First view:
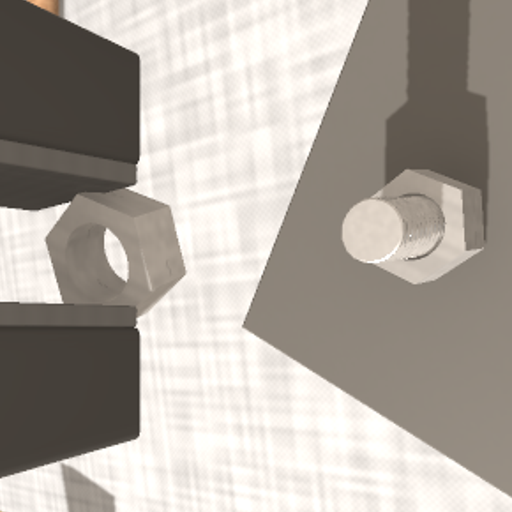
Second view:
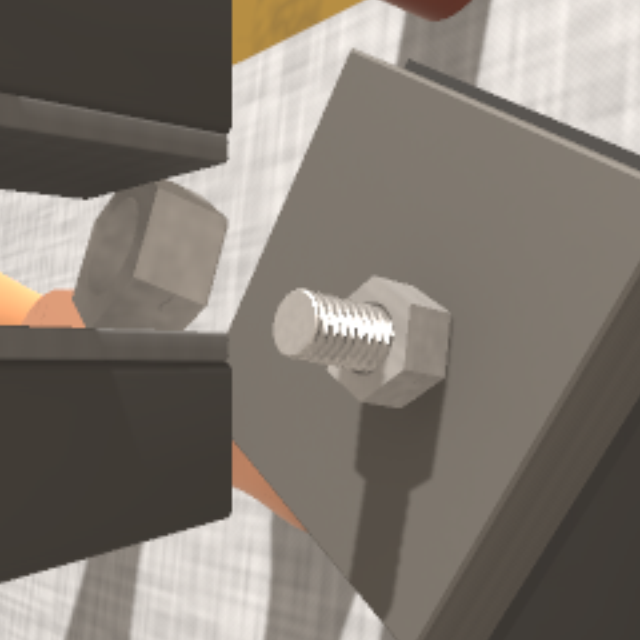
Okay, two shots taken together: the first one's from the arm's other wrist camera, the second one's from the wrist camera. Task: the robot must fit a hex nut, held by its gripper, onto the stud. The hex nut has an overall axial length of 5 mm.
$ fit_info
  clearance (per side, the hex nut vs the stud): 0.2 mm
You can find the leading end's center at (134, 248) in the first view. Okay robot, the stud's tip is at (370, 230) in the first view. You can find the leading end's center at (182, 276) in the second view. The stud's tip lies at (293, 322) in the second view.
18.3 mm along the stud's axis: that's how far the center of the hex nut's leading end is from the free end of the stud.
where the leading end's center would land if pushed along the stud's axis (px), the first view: (259, 237)

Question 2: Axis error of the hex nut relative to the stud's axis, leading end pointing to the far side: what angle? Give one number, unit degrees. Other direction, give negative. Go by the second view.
-7.5

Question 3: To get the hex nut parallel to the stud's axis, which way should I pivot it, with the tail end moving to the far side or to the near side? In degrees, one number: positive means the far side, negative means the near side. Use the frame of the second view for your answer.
-7.5

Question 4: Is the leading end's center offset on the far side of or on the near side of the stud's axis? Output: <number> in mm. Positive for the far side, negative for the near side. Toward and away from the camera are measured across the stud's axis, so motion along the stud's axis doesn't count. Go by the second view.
-11.5

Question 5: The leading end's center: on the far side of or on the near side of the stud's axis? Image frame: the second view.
near side
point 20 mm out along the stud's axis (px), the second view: (78, 277)
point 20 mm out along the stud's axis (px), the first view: (235, 242)
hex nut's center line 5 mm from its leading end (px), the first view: (96, 262)

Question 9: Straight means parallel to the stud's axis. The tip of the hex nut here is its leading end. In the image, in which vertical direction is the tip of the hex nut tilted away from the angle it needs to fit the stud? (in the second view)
Down

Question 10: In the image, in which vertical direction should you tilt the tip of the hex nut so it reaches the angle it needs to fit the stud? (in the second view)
Up
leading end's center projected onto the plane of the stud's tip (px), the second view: (393, 323)

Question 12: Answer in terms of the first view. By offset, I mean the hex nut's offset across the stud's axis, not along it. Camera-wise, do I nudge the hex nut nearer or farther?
nearer

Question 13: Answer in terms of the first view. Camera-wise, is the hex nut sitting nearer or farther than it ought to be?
farther
